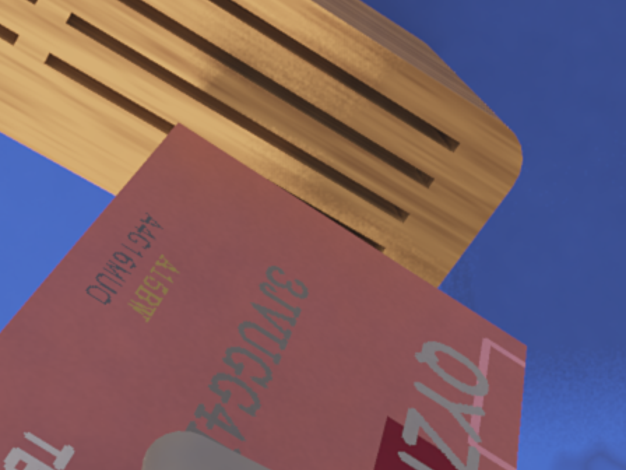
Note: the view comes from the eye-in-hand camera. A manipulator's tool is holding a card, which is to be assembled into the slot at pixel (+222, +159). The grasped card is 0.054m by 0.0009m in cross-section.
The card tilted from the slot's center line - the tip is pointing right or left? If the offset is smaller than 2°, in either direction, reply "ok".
right

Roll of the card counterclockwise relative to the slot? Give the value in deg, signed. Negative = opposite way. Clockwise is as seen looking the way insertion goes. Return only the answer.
2

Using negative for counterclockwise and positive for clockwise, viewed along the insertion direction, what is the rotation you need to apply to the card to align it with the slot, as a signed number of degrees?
+2°

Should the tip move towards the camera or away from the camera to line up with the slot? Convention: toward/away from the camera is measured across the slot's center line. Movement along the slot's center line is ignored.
towards

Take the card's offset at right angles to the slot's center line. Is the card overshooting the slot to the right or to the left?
right

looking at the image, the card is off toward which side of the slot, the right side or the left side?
the right side

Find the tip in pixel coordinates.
(353, 237)

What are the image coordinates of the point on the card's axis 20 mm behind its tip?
(324, 311)

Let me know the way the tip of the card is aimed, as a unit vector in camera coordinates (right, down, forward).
[0.25, -0.50, 0.83]

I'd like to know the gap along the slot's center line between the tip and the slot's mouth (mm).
15.4

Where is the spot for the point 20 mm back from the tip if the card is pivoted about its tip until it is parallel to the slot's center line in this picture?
(379, 300)

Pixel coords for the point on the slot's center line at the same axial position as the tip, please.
(228, 196)

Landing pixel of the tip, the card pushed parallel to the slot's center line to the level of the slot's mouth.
(336, 197)
